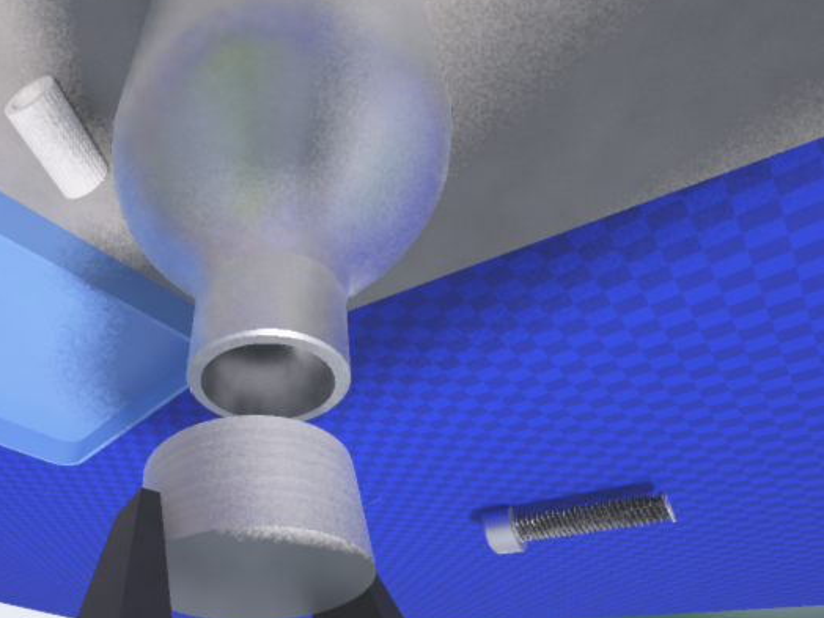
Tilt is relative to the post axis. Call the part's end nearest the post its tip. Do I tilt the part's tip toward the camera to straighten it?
Yes.

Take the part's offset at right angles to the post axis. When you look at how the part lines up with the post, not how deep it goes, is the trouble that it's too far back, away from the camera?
Yes

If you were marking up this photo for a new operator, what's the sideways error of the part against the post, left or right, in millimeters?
Left, 2.5 mm

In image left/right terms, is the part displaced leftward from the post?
Yes

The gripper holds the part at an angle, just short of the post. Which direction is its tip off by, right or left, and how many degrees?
Left, 6 degrees

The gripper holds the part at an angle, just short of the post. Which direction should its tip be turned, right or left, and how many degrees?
Right, 6 degrees

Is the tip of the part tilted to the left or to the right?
The tip is tilted to the left.
